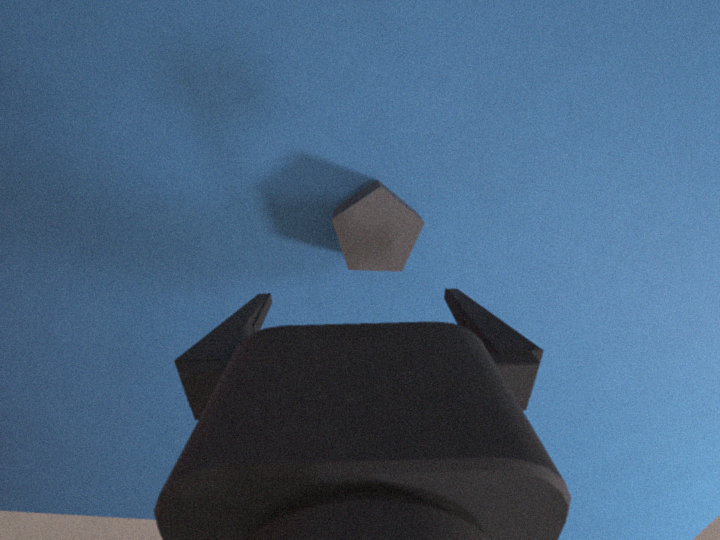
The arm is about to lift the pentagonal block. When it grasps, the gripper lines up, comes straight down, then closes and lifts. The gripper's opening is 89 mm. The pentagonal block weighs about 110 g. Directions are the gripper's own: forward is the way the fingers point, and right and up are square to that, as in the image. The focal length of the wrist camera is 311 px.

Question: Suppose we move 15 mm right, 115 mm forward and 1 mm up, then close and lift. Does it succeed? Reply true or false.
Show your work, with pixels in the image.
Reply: Open fingertips: (321, 228) and (426, 225)
Their height above the table: 16 mm
Way in: clear.
The fingers overlap it by 17 mm from their tips.
Width at the pads: 68 mm
Once gripped, the pads press on it about 20° from head-on.
Weight: about 110 g
Center of mass: (376, 229), 3 mm horizontally from the middle of where it's gripped
The pads can hold that.
Answer: true

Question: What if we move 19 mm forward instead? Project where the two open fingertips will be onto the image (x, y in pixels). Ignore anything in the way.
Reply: (279, 281) and (435, 276)

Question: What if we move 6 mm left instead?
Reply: (259, 298) and (432, 293)

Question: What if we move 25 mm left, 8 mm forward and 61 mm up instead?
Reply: (201, 174) and (397, 170)

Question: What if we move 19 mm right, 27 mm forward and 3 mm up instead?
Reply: (313, 270) and (464, 266)

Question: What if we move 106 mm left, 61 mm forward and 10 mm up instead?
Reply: (134, 242) and (266, 239)

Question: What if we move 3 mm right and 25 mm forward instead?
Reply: (286, 276) and (438, 272)

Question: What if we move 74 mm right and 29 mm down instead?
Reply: (412, 339) and (571, 335)

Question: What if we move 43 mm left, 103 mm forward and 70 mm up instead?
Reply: (232, 142) and (356, 139)
